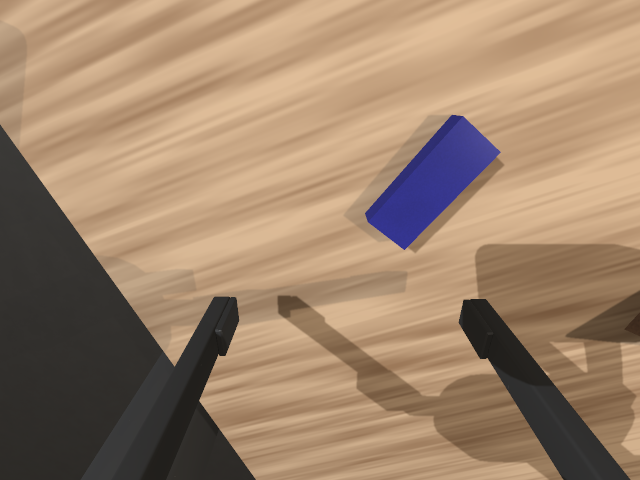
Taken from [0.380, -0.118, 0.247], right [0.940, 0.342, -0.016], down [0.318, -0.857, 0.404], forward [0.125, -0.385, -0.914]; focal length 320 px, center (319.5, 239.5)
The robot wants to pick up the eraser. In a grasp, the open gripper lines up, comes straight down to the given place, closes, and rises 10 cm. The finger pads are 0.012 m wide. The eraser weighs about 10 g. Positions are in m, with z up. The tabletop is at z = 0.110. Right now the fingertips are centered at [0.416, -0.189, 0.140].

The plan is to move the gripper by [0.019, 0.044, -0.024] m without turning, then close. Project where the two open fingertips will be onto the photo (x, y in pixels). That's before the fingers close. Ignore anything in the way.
[319, 208] and [530, 209]

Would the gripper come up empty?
No
